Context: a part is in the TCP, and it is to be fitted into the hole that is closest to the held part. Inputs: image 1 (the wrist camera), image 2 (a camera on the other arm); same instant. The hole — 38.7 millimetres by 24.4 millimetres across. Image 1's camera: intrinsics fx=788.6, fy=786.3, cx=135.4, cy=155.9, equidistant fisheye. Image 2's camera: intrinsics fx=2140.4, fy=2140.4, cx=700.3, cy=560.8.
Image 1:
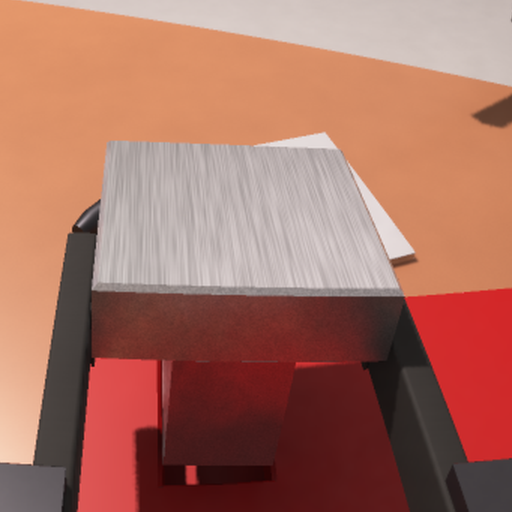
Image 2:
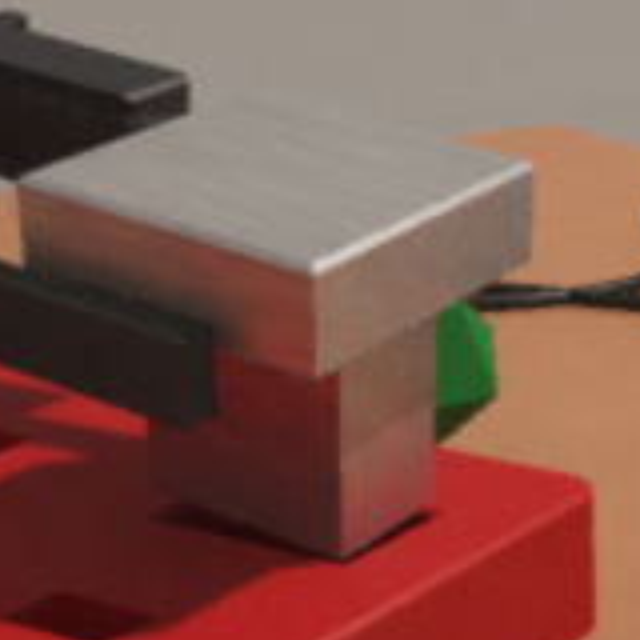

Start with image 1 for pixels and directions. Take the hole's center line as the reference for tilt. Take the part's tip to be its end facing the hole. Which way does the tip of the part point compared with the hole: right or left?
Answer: Left
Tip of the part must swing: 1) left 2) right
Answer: 2
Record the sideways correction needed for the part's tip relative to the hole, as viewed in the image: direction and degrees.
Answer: Right, 5°
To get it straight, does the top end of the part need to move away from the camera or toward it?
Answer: Toward
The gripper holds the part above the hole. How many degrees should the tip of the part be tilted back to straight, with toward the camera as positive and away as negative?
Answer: -7°
